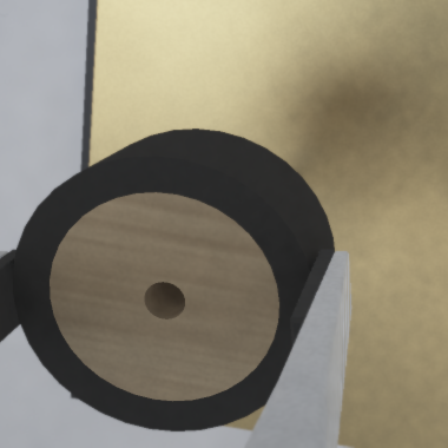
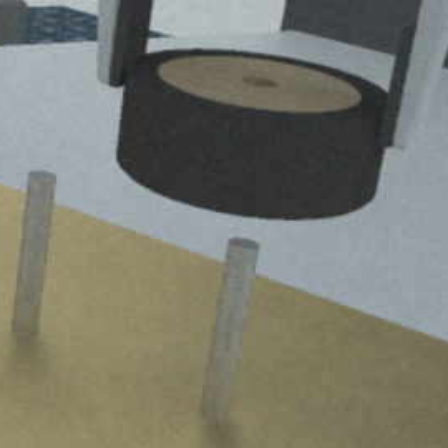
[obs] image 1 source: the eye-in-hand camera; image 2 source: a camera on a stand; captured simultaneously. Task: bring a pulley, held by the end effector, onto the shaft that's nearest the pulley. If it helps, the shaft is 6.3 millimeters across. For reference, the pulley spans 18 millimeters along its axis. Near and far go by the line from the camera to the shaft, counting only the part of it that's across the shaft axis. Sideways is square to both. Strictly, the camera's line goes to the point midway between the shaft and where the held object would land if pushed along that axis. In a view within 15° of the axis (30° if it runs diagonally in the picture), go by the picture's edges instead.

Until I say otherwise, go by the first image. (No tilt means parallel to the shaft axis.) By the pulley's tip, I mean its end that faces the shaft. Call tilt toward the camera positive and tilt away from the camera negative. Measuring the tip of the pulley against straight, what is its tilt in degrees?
-2.6°
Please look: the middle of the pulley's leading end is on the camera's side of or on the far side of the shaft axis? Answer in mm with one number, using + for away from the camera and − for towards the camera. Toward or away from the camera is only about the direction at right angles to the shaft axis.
-6.2
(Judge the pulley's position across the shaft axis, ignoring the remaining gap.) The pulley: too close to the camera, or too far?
Too close
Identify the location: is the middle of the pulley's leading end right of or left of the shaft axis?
Left
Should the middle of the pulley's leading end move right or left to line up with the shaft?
Right
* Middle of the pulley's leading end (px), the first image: (206, 253)
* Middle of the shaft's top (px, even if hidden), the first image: (237, 248)
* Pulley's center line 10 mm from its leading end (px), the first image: (184, 278)
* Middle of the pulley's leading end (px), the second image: (244, 173)
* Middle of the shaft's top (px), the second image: (244, 243)
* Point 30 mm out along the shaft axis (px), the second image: (270, 93)
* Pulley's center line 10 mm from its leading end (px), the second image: (252, 122)
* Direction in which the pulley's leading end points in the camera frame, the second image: [-0.10, 0.92, 0.39]
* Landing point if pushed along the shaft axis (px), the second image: (230, 252)
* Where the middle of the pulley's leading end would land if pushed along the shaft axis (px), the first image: (234, 216)
